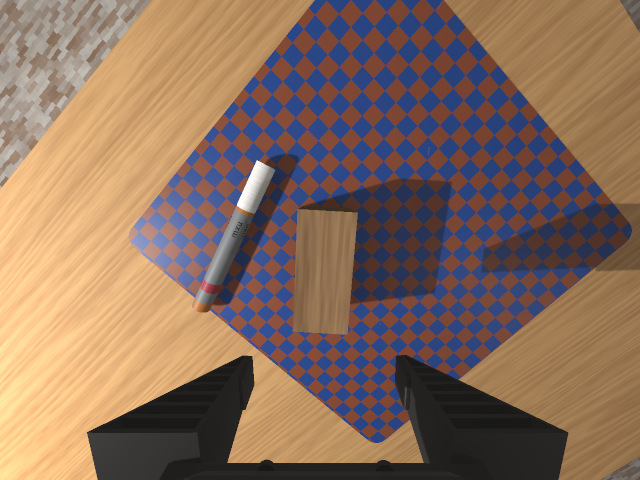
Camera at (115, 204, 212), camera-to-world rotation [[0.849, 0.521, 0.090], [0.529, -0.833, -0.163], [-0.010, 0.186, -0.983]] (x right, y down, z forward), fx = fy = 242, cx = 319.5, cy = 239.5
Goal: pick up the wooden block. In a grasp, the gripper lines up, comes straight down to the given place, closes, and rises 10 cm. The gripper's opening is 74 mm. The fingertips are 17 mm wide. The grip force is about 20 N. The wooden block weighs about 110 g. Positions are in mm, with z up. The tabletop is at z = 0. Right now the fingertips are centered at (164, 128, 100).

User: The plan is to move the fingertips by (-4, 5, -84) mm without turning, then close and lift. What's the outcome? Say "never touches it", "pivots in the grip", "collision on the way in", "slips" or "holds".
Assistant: holds

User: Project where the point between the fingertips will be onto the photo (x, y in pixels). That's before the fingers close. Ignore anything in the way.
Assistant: (322, 294)

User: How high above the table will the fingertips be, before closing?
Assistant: 17 mm

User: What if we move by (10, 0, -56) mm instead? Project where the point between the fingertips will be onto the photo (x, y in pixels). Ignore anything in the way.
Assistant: (335, 323)

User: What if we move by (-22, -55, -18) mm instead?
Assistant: (247, 399)

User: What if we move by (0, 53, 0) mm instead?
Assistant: (382, 288)

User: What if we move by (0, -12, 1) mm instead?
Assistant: (312, 387)
